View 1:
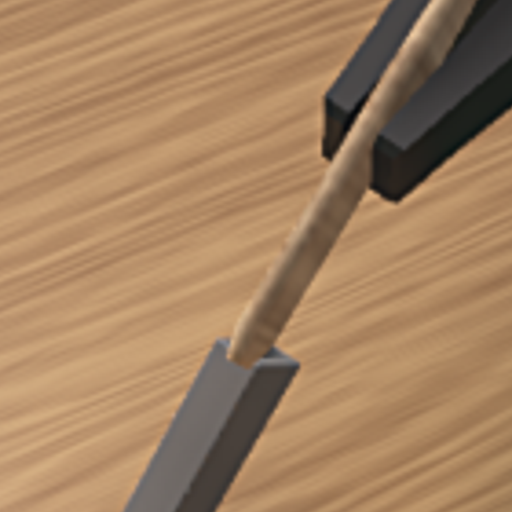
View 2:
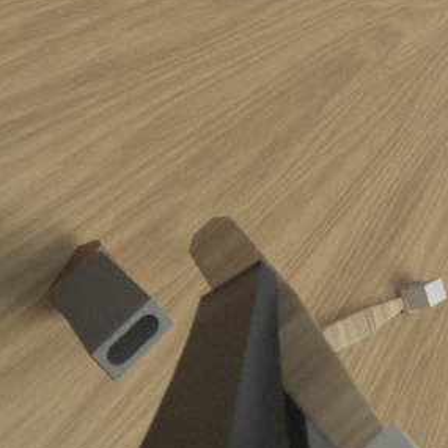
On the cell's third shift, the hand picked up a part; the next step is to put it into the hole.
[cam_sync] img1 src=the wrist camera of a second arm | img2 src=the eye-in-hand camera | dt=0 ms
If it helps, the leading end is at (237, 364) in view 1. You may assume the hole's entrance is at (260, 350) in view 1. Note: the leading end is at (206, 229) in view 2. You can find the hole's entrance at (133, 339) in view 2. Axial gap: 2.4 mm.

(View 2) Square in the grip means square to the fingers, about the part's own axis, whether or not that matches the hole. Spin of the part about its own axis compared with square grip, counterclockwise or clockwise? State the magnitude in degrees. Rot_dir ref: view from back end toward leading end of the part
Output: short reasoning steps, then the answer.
Across its leading end, its midline runs from (193, 240) to (218, 218)
Square in the fingers, that would run from (193, 240) to (218, 218)
So it's rolled about 0°
Answer: 0°

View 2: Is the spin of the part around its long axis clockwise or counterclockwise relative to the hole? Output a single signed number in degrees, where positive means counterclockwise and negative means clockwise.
4

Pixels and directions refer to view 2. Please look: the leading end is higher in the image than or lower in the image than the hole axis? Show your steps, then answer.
Leading end at (206, 229), hole at (133, 339)
Gap along the axis ≈ 2.4 mm
Pushed straight in, it lands at (201, 226)
Its miss has a component of 102.2 px up in the image
Scale that way ≈ 4.99 px/mm
Offset = 102.2 / 4.99 = 20.5 mm
Answer: Higher

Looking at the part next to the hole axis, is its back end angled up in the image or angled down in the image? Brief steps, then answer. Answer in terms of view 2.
Leading end at (206, 229)
50 mm back along its center line: (310, 370)
If it were straight, that would be at (352, 312)
The difference has a component of 52.6 px down in the image
At about 7.28 px/mm, that's 52.6 / 7.28 = 7.2 mm
Its back end leans asin(7.2 / 50) = 8° that way, so its leading end points up in the image
Answer: Down

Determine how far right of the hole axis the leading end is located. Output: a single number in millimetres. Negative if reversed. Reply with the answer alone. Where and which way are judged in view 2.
14.3

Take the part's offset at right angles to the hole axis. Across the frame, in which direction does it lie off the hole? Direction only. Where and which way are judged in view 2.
right
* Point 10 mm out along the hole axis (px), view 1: (296, 287)
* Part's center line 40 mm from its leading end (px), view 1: (415, 66)
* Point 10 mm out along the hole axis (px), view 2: (150, 359)
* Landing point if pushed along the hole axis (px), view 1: (228, 380)

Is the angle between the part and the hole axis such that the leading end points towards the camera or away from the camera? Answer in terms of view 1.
Towards

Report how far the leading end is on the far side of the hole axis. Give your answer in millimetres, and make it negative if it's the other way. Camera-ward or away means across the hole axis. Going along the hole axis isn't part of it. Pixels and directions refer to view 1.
-24.9

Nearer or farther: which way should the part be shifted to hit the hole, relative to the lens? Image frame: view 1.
Farther
